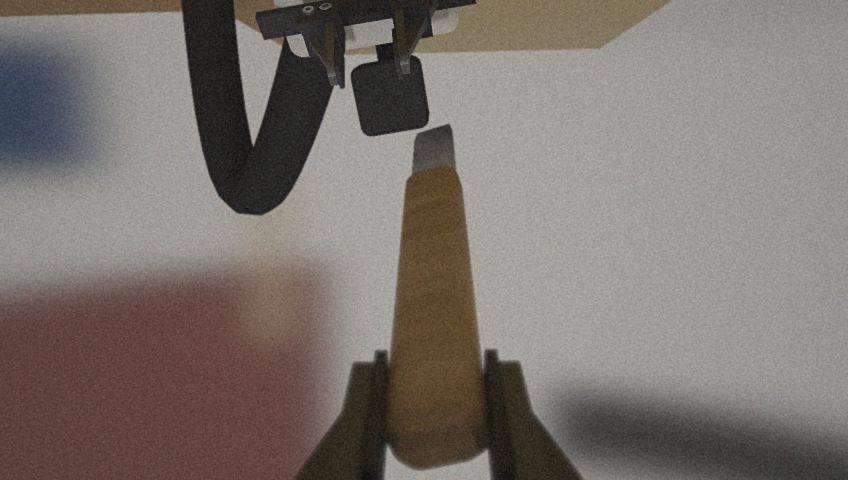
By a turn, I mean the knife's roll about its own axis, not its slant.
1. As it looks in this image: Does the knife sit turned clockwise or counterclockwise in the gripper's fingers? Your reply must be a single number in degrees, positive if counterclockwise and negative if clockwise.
17
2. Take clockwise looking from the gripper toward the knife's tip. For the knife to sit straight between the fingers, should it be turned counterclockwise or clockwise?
clockwise
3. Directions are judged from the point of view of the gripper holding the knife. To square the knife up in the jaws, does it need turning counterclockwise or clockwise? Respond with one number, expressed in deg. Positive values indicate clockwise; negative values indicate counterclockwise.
17
